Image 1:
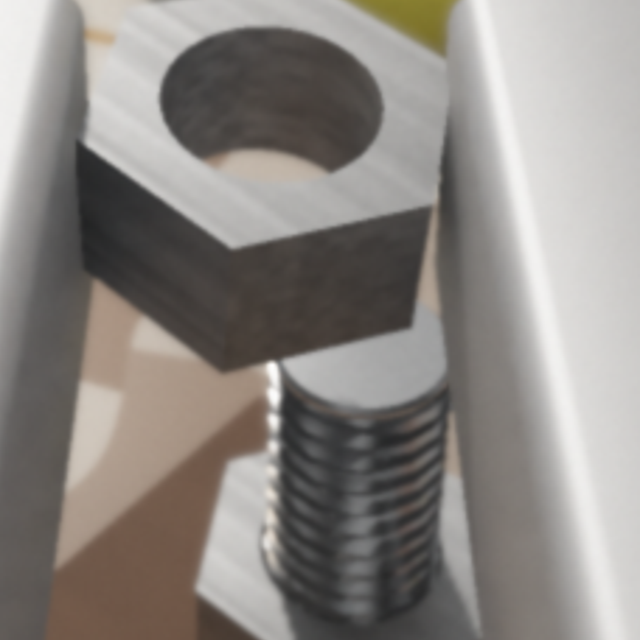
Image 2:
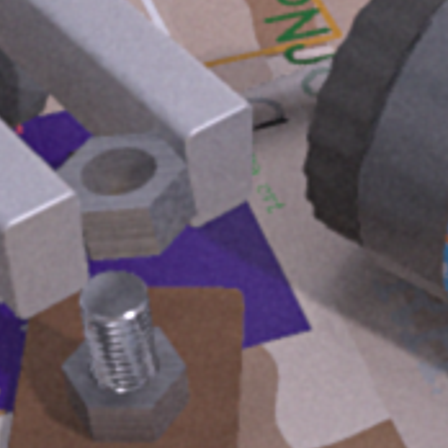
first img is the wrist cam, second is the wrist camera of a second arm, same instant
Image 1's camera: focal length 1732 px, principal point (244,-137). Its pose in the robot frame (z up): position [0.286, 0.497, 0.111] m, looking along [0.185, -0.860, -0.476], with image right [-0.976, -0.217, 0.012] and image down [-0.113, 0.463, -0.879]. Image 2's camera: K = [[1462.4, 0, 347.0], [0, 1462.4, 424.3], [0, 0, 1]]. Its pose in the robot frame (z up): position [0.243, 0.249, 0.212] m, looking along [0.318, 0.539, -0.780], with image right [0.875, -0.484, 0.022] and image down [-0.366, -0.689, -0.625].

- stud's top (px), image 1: (363,343)
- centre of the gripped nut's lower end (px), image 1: (259,227)
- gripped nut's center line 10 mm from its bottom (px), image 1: (271,102)
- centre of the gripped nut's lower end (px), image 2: (131,220)
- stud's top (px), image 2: (113,294)
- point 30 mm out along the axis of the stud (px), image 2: (93,157)
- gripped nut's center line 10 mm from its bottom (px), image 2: (118,172)
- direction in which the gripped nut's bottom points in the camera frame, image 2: [0.10, 0.67, 0.74]
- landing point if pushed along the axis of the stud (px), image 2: (137,268)
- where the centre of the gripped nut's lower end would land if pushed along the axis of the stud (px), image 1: (256,368)
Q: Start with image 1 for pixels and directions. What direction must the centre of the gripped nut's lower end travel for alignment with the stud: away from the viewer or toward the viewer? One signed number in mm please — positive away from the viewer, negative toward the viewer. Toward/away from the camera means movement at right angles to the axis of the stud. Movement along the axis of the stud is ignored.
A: 2.7
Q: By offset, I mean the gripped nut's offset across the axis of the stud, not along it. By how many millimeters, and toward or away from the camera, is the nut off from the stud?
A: 2.7 mm toward the camera.
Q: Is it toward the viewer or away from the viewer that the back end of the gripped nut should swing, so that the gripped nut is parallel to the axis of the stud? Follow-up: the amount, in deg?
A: 7° away
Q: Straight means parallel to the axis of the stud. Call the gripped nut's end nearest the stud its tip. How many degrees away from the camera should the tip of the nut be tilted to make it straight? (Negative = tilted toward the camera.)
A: -7°
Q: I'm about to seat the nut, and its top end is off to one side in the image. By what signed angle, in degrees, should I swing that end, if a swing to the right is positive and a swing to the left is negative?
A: -3°
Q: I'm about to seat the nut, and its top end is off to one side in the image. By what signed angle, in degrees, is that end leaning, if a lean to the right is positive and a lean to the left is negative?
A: 3°
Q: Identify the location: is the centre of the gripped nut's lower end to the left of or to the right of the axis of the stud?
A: left
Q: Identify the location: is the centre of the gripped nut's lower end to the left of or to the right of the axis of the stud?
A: left
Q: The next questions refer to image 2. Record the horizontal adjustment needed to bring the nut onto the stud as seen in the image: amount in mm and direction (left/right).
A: 4.6 mm left
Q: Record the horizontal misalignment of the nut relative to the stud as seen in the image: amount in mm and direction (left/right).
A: 4.6 mm right
